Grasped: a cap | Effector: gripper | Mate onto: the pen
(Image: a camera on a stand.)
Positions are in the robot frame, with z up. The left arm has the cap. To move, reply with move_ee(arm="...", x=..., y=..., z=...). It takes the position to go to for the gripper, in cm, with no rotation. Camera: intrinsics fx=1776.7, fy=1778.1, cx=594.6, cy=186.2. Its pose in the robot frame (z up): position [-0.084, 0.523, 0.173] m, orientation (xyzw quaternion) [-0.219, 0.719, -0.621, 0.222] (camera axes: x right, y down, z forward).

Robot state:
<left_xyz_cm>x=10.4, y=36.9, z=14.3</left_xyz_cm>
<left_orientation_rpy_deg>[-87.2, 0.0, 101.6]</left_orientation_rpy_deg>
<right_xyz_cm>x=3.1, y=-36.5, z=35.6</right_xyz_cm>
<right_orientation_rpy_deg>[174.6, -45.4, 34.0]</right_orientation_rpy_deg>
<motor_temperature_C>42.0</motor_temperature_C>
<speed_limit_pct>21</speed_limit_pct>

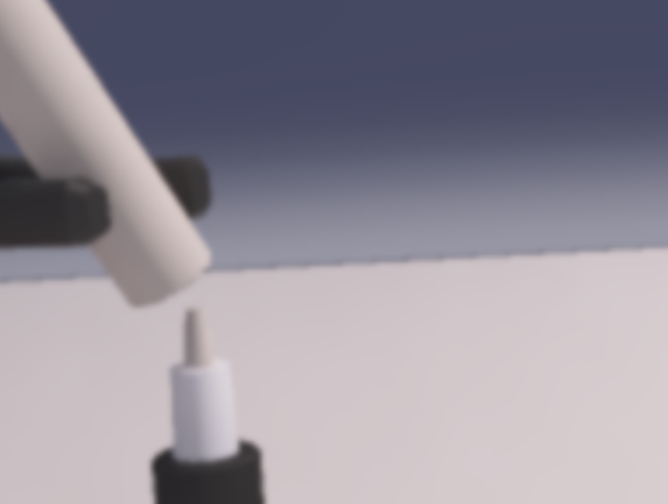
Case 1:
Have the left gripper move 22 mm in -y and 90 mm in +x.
move_ee(arm="left", x=19.4, y=34.7, z=14.3)
